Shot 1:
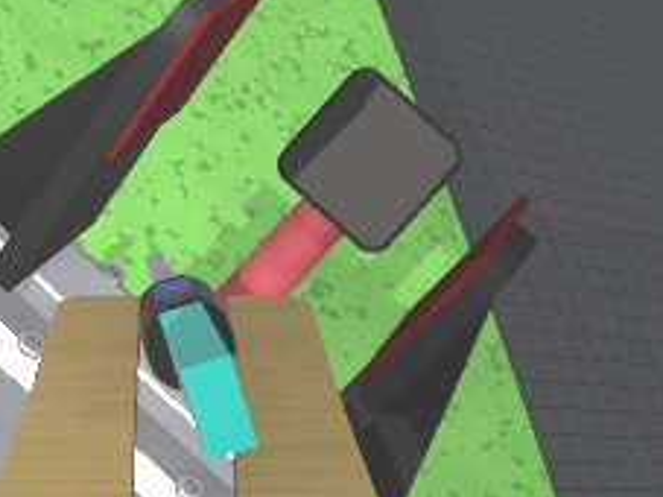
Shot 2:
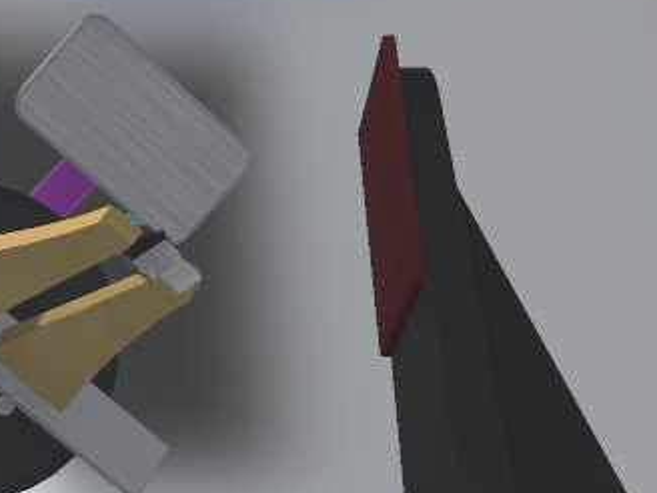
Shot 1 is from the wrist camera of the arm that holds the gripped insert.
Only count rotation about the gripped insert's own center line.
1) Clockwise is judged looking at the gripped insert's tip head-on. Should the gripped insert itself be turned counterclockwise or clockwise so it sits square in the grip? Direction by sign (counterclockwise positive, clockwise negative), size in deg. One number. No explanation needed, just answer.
17
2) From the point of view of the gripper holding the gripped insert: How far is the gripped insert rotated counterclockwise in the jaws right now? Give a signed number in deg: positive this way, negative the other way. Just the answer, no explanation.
17
